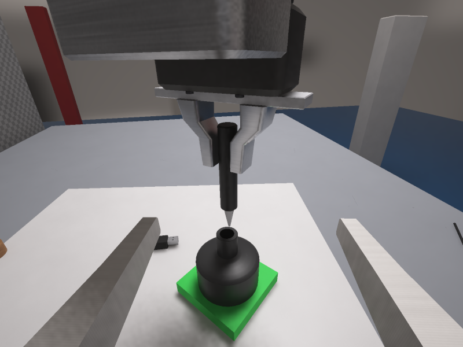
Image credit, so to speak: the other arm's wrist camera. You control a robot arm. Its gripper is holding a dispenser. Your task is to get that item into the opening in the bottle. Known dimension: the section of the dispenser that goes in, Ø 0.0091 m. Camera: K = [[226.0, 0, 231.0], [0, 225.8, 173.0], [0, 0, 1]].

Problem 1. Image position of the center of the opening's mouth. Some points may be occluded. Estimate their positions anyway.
x=227, y=233
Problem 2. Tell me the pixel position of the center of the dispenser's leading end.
x=229, y=225
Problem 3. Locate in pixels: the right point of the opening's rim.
x=234, y=233
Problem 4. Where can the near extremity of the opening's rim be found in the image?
x=227, y=238
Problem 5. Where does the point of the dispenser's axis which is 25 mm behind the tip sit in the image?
x=228, y=200
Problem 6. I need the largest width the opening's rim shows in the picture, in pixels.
15
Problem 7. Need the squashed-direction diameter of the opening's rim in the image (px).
10
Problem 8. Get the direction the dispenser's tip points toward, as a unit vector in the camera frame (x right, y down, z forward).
[0.01, 0.89, 0.46]
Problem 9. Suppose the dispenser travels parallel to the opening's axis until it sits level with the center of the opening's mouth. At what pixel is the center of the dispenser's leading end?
x=229, y=230
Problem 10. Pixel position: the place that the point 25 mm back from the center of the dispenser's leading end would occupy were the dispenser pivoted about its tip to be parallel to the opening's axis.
x=228, y=200
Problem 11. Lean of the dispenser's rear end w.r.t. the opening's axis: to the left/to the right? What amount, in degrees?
0 deg
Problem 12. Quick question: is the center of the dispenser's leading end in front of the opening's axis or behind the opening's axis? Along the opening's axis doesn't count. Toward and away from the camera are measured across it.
Behind
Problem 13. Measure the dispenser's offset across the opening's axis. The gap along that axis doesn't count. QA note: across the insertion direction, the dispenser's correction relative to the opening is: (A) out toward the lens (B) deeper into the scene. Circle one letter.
A
